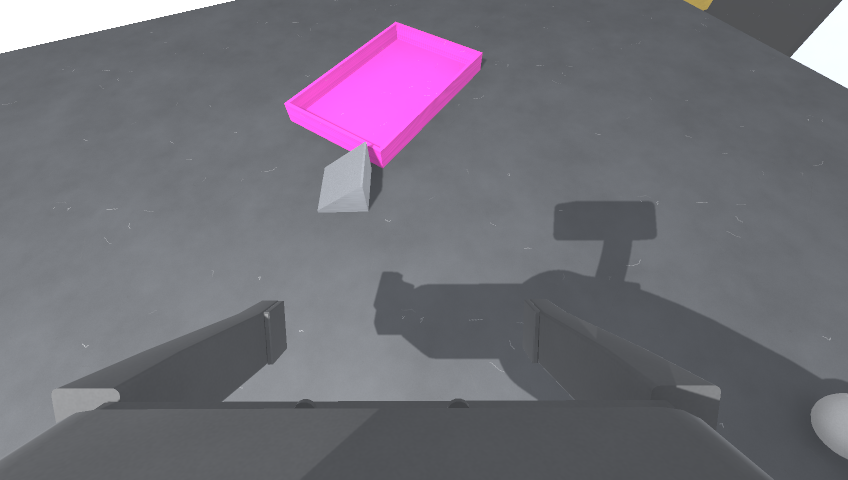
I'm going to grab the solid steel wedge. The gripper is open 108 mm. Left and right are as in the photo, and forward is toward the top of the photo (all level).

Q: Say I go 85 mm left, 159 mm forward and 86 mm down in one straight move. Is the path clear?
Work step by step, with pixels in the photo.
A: Path of the gripper's tip: [404, 324] to [320, 183]
Height above the table: 108 mm to 23 mm
Nothing is in the way.
Answer: Yes.
